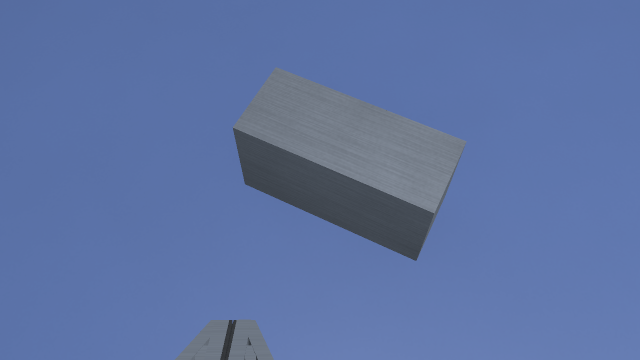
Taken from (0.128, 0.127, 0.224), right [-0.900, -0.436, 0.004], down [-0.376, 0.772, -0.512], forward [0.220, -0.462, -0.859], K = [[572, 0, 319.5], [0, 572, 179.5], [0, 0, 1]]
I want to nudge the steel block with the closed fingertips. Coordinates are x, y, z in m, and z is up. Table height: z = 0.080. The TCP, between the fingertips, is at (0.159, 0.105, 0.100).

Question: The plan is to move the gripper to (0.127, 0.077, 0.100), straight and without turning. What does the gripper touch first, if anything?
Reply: Nothing
